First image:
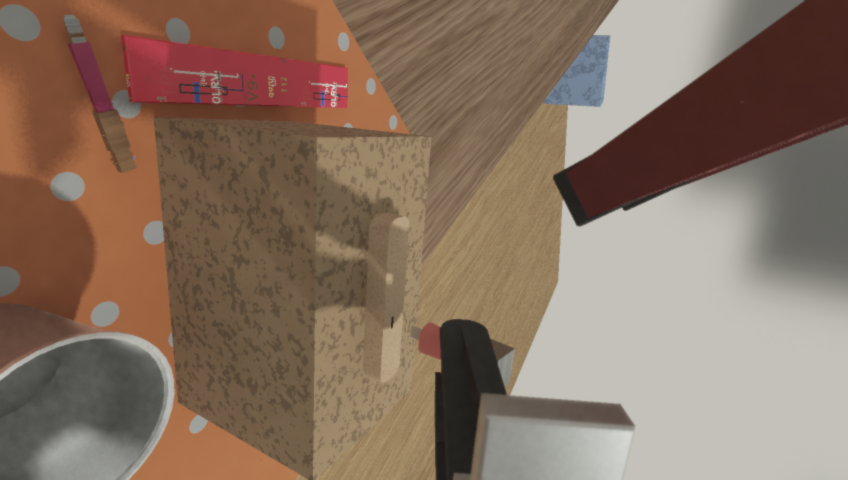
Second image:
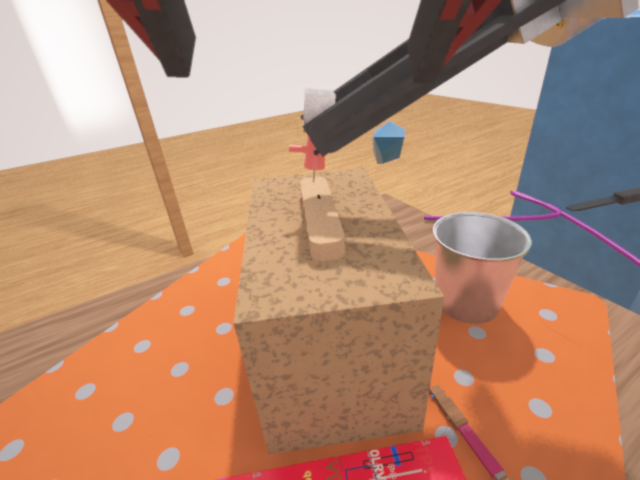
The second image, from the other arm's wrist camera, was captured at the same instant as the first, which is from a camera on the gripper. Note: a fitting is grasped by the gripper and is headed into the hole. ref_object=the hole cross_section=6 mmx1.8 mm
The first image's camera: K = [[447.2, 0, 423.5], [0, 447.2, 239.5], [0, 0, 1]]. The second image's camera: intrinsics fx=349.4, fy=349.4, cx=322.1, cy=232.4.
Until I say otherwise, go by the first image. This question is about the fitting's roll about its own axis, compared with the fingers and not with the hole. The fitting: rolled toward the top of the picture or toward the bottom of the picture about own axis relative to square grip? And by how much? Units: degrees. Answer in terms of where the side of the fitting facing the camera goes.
Can't tell exactly from this view: somewhere between 11 degrees up and 17 degrees down. I'd look again from closer, or from another side.

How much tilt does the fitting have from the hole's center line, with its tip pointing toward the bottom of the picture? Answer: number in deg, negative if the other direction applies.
-4

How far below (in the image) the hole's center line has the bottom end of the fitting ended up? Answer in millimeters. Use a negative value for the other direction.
1

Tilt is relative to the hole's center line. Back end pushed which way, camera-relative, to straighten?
Away from the camera.

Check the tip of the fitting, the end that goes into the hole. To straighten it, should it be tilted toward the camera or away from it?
Toward the camera

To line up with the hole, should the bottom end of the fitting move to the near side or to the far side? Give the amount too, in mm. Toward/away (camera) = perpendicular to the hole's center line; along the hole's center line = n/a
Near side, 3 mm

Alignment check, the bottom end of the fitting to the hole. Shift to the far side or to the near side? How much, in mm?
Near side, 3 mm

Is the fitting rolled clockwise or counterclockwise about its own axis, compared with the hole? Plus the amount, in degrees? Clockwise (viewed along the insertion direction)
Hard to tell from this view: somewhere between 17 degrees clockwise and 11 degrees counterclockwise. A closer look or another angle would help.
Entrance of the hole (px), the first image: x=392, y=322
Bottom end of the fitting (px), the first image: x=411, y=330
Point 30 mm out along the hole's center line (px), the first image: x=450, y=342
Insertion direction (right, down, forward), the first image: [-0.87, -0.20, 0.45]
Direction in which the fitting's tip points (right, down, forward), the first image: [-0.79, -0.23, 0.57]
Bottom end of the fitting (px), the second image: x=313, y=180
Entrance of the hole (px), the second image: x=318, y=196
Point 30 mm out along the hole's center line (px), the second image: x=315, y=145
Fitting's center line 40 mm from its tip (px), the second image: x=318, y=107
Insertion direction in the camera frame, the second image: [0.06, 0.85, 0.52]
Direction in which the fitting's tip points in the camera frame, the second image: [-0.08, 0.86, 0.50]
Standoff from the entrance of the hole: 9 mm
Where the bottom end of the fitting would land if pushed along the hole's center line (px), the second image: x=314, y=195
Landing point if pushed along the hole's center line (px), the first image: x=394, y=325
